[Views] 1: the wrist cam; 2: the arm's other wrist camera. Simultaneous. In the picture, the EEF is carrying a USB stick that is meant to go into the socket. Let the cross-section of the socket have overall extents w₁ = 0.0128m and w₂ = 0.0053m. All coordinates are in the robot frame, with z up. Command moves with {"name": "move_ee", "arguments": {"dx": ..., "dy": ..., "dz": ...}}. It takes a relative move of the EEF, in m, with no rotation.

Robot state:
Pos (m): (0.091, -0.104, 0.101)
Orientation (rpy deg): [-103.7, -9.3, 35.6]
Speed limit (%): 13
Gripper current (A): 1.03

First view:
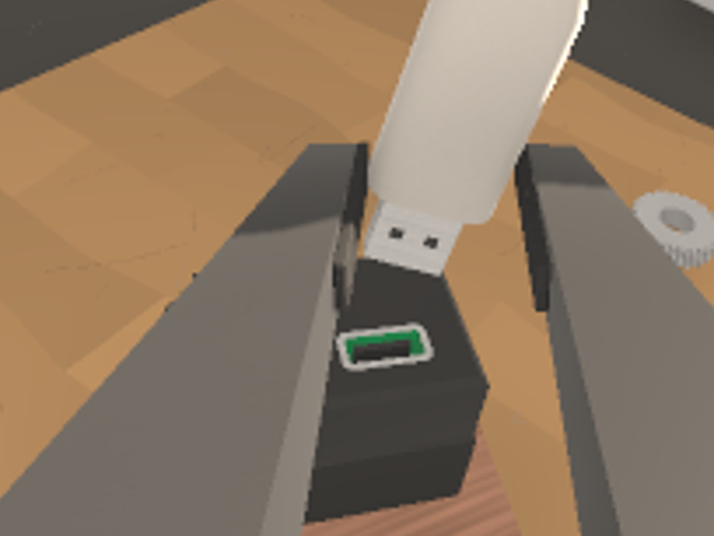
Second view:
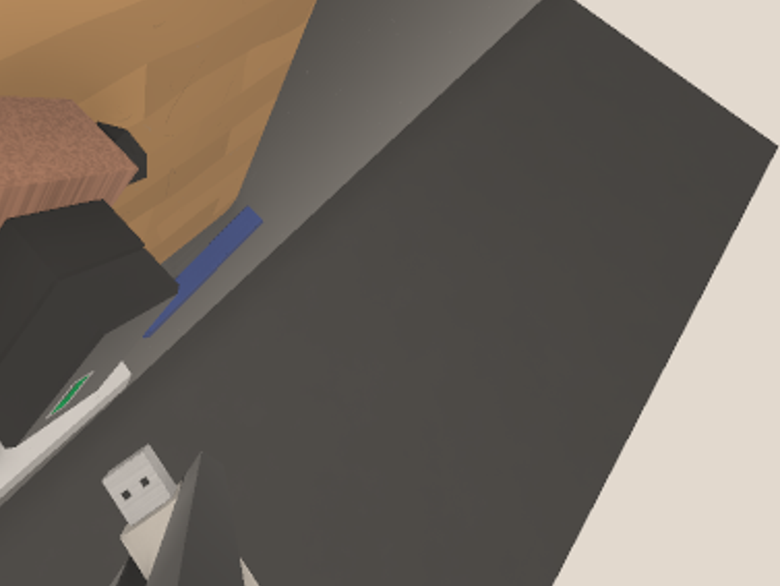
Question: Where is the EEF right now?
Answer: (0.091, -0.104, 0.101)
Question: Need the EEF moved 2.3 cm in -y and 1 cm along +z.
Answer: {"name": "move_ee", "arguments": {"dx": 0.000, "dy": -0.023, "dz": 0.010}}
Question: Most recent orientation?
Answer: [-103.7, -9.3, 35.6]
